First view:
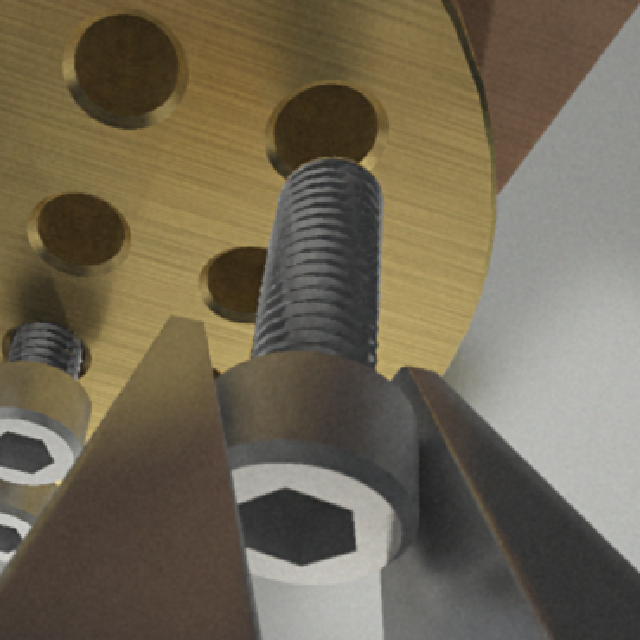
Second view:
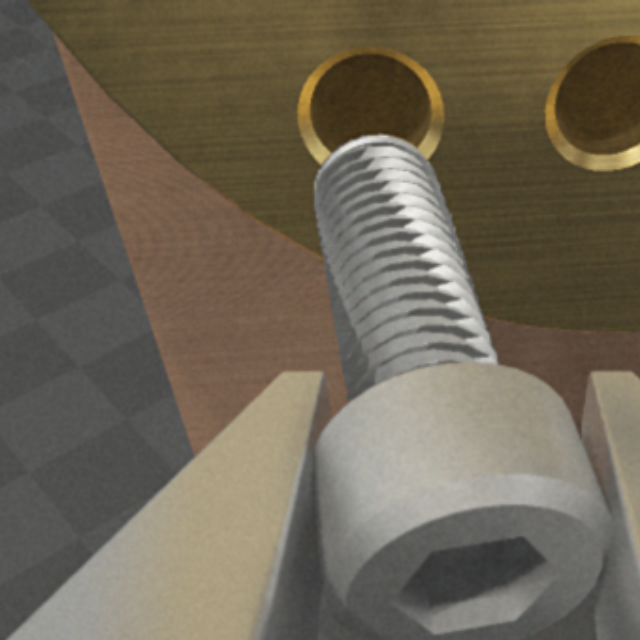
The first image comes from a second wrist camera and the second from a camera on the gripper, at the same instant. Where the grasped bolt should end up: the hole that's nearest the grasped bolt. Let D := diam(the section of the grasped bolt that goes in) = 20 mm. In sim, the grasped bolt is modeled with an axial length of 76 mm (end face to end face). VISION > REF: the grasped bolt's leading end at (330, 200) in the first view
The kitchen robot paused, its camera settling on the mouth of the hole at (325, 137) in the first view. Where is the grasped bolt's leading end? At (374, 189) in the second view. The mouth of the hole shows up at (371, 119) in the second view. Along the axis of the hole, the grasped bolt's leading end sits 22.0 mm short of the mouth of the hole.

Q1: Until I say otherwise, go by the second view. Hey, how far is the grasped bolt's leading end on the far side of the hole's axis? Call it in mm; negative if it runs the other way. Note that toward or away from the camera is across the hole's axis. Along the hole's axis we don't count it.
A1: 0.0
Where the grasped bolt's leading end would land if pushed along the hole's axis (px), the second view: (370, 119)
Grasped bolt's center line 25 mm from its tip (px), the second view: (399, 286)
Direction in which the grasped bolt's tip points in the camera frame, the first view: [0.21, -0.73, 0.65]
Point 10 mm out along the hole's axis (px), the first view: (327, 164)
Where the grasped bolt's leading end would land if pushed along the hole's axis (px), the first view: (326, 137)
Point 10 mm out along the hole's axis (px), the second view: (373, 149)
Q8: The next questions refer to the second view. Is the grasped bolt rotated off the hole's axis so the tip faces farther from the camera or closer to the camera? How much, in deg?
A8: 1 deg farther
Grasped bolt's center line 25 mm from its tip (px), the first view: (321, 283)
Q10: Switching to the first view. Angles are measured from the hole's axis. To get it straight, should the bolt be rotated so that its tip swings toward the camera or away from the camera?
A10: Toward the camera
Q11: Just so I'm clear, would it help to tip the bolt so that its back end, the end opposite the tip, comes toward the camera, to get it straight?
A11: No
